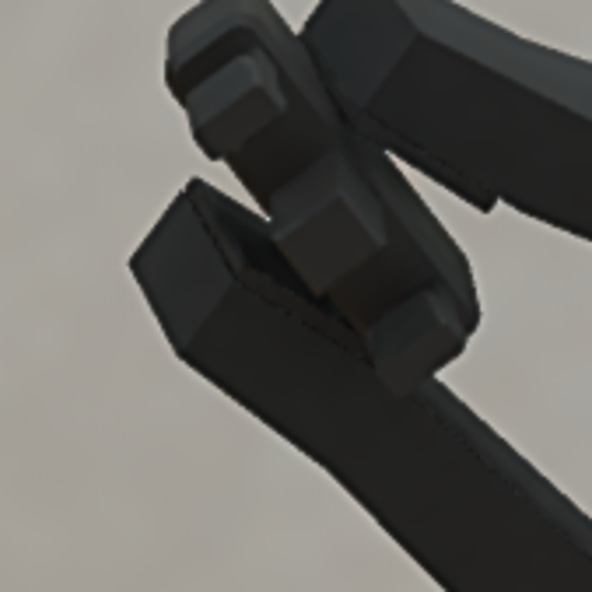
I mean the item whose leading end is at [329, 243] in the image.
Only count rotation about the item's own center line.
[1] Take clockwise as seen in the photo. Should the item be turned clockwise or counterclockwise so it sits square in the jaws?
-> counterclockwise
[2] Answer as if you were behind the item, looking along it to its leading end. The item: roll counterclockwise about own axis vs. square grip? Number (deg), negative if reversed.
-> 17
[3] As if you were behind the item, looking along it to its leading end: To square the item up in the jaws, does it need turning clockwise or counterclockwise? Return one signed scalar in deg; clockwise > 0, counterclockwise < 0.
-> 17
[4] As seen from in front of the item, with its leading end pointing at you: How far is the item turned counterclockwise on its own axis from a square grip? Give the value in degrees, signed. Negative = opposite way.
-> -17
